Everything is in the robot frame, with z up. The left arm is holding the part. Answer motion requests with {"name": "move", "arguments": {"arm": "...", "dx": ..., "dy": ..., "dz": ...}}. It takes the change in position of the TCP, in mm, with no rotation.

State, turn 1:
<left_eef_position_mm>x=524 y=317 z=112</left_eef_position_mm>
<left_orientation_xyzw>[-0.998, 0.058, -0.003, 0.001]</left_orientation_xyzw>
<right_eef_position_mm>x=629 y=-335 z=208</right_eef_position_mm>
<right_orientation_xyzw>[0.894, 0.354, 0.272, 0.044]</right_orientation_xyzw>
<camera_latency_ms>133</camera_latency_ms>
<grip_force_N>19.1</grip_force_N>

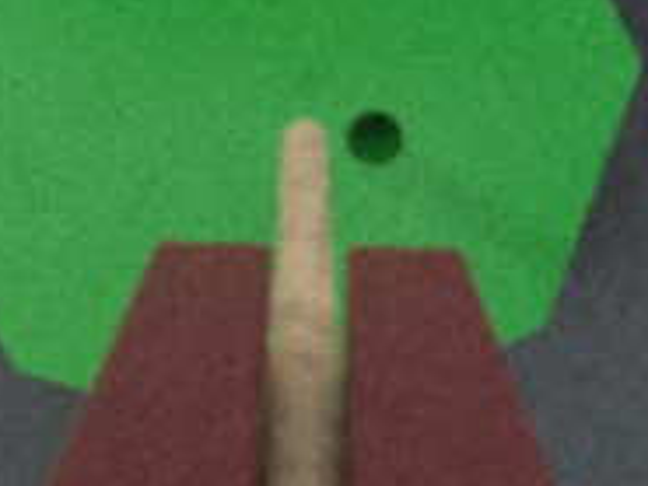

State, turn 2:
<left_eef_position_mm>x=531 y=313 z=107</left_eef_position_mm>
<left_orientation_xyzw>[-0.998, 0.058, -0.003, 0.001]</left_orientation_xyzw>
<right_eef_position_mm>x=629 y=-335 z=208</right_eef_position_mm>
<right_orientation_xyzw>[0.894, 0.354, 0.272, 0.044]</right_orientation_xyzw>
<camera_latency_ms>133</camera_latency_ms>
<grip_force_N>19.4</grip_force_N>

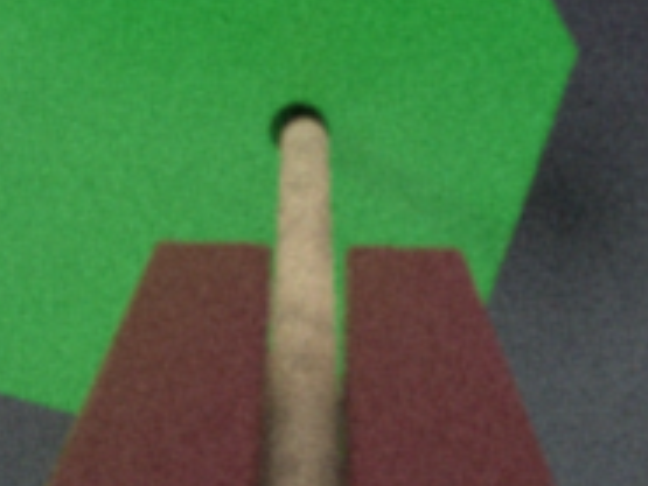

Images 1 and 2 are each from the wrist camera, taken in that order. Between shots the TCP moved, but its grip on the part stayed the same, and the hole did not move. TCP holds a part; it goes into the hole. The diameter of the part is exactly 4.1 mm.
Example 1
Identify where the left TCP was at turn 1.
x=524 y=317 z=112
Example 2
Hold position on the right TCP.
{"name": "move", "arguments": {"arm": "right", "dx": 0, "dy": 0, "dz": 0}}
